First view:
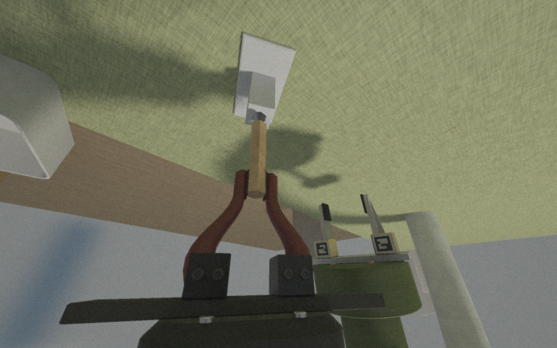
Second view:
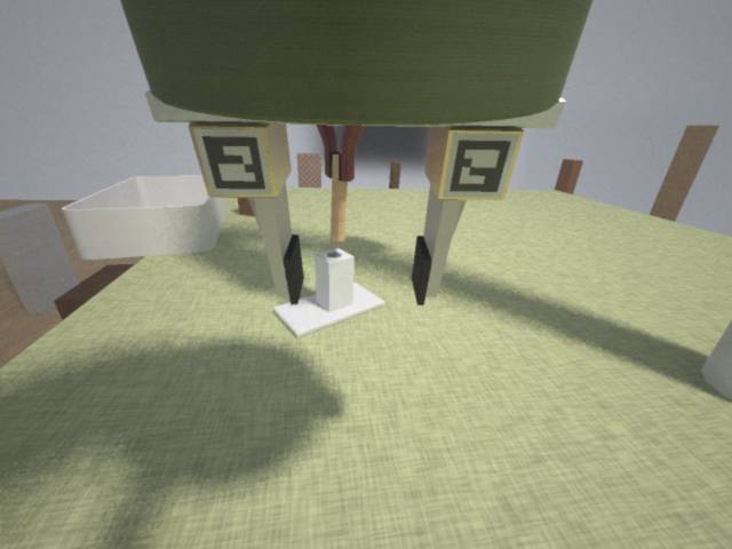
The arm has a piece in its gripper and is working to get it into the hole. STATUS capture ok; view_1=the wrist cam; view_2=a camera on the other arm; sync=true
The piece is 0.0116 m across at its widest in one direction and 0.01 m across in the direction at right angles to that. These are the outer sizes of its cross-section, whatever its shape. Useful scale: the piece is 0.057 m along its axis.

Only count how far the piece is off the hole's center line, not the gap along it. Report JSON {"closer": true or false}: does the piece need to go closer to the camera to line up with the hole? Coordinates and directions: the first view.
{"closer": false}

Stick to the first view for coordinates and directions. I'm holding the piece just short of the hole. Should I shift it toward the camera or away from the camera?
I should shift it away from the camera.

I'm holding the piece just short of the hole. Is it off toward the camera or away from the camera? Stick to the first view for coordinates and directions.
It's off toward the camera.

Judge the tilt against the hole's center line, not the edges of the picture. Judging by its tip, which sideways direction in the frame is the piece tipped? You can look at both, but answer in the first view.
Left

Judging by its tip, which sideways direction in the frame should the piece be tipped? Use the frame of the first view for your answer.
Right

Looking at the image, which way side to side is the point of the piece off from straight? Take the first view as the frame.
Left

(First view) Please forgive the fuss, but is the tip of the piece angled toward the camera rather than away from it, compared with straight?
No
